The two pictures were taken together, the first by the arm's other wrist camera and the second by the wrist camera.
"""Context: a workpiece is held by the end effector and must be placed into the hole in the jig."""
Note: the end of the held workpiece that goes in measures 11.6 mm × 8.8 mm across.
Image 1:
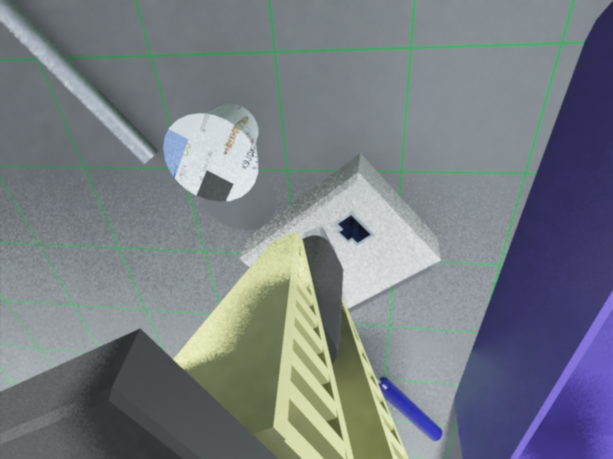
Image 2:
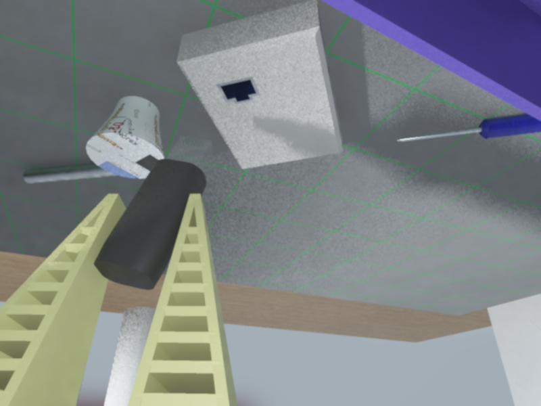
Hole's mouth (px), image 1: [354, 229]
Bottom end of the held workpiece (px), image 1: [320, 243]
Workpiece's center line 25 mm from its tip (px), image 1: [314, 277]
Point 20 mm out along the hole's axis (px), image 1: [351, 263]
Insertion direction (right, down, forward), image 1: [0.14, -0.60, 0.79]
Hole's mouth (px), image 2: [238, 89]
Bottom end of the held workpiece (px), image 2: [198, 144]
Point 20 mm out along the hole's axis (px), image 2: [235, 129]
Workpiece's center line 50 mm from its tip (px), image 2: [132, 261]
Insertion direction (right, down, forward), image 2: [0.00, -0.87, 0.50]
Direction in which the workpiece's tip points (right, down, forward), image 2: [0.23, -0.75, 0.62]
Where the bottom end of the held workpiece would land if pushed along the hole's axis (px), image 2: [204, 98]
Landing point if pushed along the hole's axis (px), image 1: [328, 205]
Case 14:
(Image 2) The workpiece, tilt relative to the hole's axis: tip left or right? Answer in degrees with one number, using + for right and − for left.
15
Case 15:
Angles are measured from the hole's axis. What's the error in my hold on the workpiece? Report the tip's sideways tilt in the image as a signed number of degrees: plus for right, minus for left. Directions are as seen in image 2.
15°
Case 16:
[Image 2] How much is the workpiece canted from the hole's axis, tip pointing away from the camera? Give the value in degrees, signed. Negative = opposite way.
7
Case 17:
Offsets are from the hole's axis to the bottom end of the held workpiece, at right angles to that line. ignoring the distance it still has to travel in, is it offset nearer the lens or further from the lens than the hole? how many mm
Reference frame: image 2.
further from the lens, 7.2 mm
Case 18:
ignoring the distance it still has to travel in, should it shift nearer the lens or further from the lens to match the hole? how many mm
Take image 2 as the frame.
nearer the lens, 7.2 mm
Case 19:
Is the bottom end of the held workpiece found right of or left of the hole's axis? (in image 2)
Left
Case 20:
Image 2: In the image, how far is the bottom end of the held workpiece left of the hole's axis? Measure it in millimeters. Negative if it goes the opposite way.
12.6
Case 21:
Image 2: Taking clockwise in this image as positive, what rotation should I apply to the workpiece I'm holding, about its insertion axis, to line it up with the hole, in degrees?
-15°
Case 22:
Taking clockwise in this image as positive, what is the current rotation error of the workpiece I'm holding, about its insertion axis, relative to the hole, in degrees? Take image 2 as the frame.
+15°
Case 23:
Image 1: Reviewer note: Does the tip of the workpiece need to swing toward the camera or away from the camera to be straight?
The tip needs to swing 16° toward the camera.
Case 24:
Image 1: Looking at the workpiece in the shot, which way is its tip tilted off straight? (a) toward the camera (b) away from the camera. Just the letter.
b
